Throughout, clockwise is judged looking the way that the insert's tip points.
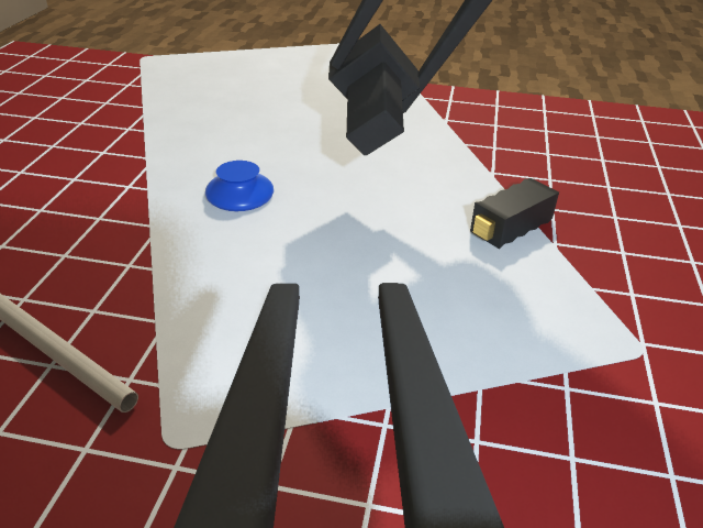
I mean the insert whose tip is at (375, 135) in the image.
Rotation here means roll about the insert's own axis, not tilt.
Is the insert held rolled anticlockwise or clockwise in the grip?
Anticlockwise
